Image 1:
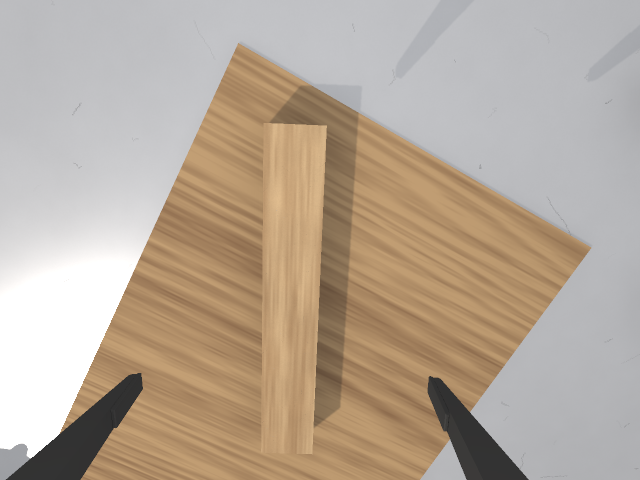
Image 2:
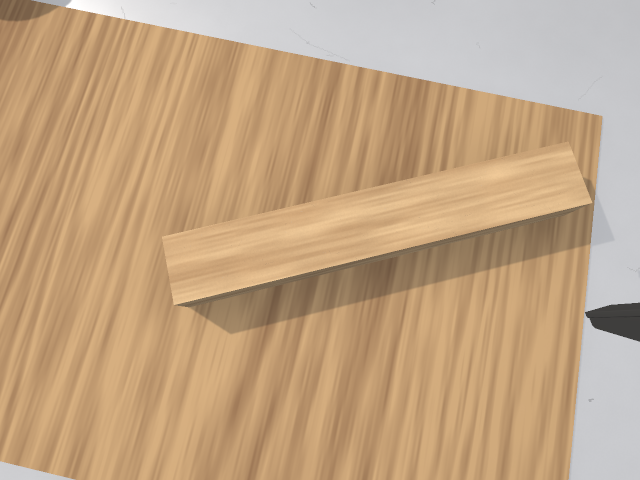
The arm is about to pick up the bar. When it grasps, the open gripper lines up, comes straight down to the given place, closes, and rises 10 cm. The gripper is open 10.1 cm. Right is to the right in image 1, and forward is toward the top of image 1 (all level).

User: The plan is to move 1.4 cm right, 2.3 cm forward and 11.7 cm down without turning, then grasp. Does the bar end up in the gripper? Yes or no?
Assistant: Yes
